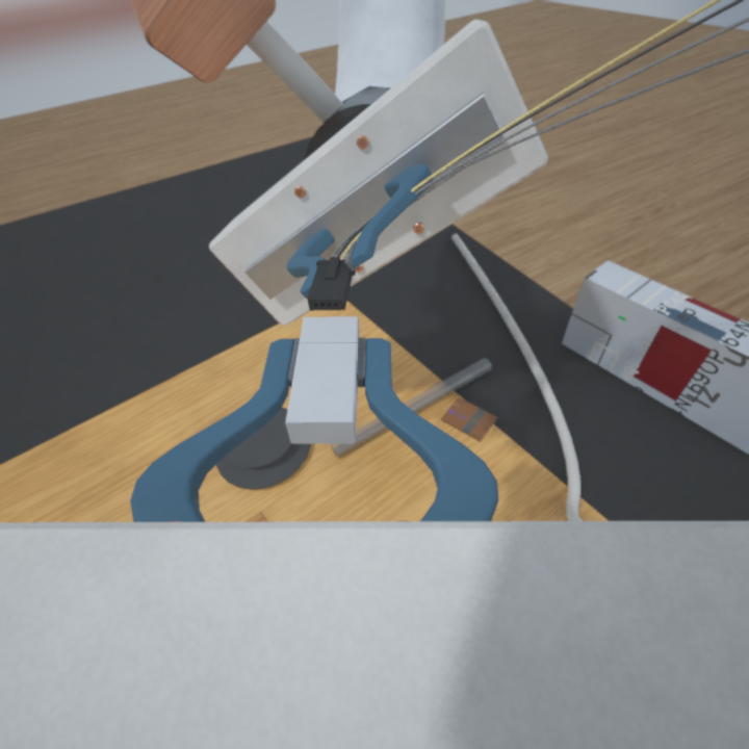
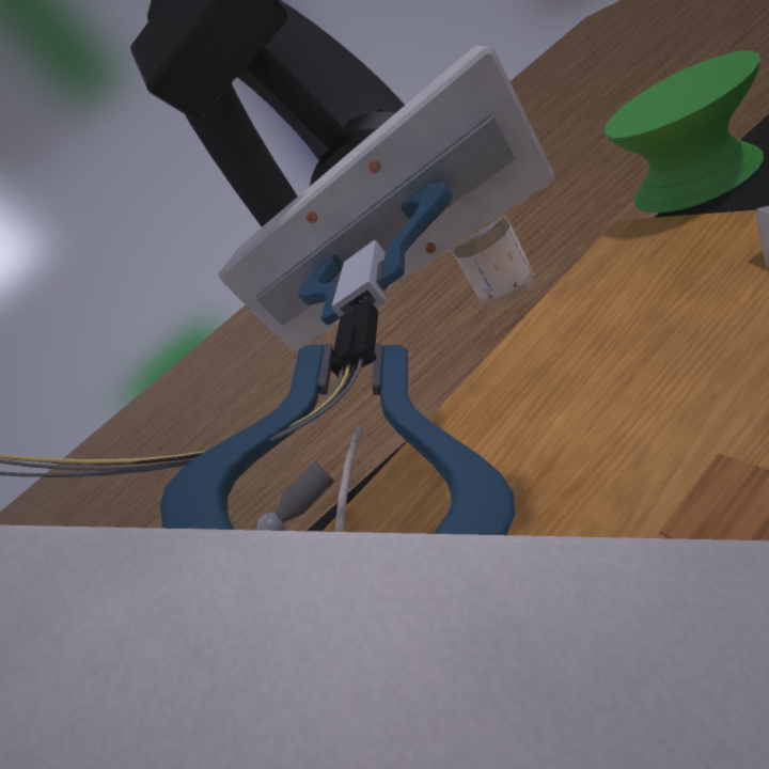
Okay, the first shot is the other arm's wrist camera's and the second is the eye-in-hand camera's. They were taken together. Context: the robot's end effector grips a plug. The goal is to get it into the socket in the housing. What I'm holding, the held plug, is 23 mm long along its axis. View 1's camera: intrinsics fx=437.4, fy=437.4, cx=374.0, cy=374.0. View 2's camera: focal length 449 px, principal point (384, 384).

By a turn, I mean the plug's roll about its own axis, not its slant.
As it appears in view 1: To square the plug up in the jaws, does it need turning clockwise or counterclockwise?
Counterclockwise
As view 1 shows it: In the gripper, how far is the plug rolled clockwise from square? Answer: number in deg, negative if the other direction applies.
32
